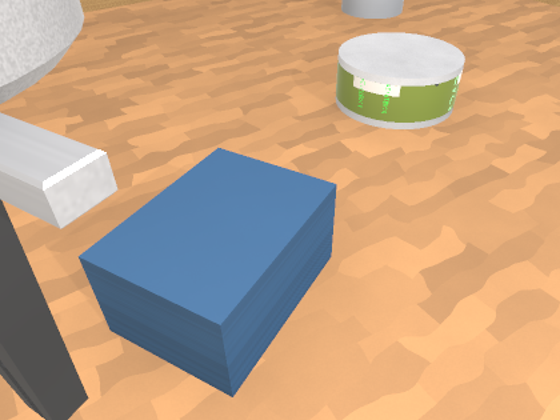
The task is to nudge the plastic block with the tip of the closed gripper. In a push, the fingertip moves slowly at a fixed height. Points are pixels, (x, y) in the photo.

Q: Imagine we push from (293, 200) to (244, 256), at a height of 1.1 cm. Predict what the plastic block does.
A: It slides along with almost no turn.
